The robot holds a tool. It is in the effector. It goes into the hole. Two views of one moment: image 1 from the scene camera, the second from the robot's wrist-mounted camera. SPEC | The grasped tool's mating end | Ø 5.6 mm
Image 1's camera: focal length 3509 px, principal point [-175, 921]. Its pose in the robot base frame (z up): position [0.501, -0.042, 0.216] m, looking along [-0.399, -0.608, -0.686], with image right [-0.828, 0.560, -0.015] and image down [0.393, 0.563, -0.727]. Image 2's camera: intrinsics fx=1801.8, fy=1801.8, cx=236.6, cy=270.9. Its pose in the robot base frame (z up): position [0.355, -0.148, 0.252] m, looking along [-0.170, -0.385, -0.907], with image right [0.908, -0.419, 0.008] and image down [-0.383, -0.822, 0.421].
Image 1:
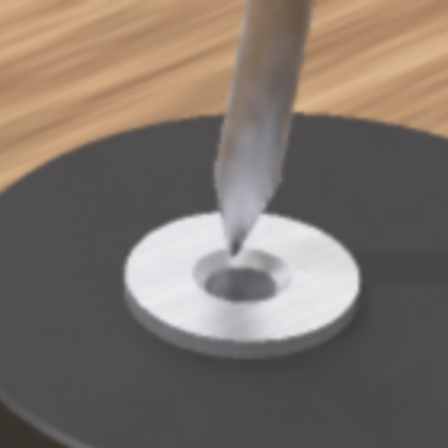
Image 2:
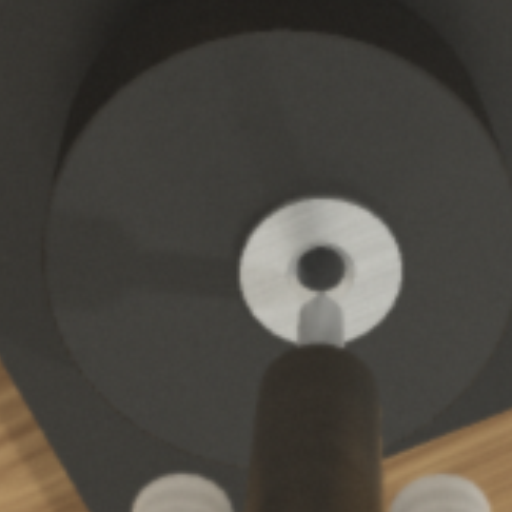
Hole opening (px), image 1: [242, 274]
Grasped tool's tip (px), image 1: [232, 254]
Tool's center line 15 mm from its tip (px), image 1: [259, 114]
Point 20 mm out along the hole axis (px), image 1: [258, 71]
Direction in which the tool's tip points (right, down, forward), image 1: [-0.07, 0.65, 0.75]
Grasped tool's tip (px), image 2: [321, 295]
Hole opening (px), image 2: [320, 273]
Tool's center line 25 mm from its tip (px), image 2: [319, 368]
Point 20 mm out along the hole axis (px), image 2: [329, 346]
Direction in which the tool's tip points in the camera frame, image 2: [0.06, -0.32, 0.95]
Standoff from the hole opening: 0.2 mm
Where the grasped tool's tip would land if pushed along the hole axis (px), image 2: [321, 295]
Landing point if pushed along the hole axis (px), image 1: [231, 256]
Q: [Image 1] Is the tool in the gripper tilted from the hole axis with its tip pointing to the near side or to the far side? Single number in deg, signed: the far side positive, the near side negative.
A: 5
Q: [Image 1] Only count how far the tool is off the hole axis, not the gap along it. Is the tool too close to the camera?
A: No.
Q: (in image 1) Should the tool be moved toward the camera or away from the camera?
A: toward the camera
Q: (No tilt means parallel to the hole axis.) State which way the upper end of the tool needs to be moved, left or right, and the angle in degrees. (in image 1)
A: Left, 5 degrees
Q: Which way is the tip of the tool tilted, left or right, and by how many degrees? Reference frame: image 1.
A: Left, 5 degrees
